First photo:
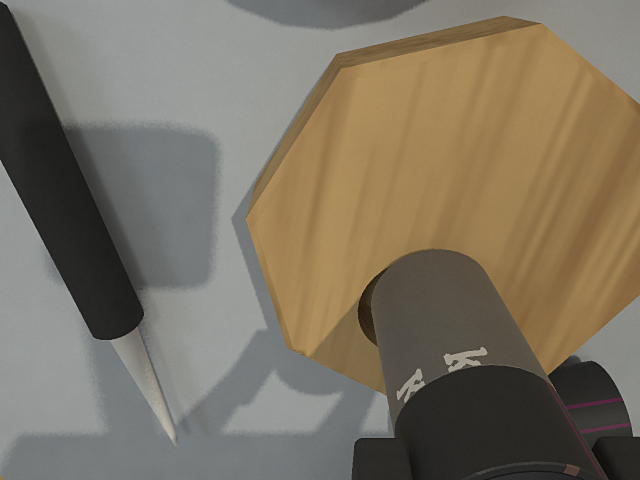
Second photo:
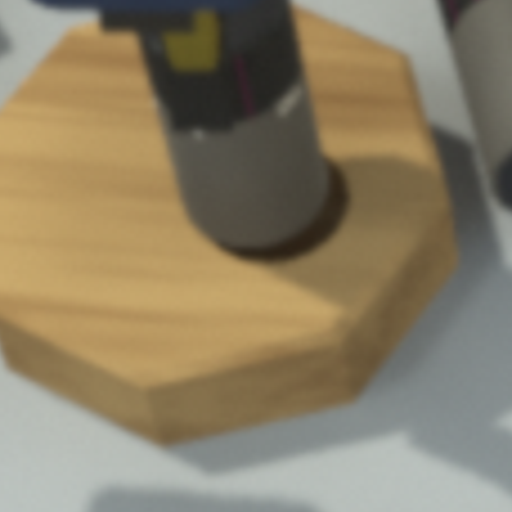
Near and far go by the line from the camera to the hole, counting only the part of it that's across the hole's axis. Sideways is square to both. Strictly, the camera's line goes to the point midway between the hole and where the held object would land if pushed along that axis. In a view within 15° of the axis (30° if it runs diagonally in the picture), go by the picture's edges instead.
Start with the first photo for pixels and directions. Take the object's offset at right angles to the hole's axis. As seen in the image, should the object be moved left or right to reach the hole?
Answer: Left
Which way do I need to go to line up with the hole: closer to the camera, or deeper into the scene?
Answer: Deeper into the scene.
